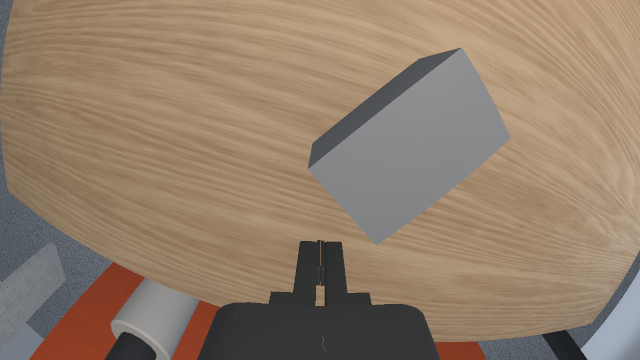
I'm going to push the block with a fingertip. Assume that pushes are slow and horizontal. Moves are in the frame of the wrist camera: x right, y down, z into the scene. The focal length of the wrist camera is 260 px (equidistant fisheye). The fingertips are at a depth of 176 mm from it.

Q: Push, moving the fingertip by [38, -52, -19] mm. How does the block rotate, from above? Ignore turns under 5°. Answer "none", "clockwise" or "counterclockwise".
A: counterclockwise

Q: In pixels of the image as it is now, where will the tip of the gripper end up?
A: [383, 173]
